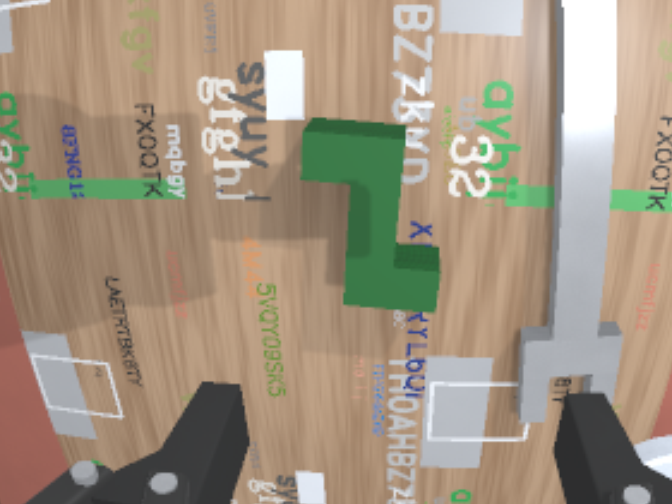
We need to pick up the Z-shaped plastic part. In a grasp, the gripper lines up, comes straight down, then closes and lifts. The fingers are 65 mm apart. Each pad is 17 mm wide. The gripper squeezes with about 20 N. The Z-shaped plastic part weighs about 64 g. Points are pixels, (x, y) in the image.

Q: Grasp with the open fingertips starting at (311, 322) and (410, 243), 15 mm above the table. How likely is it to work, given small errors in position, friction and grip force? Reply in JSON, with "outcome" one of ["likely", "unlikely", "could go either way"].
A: {"outcome": "could go either way"}
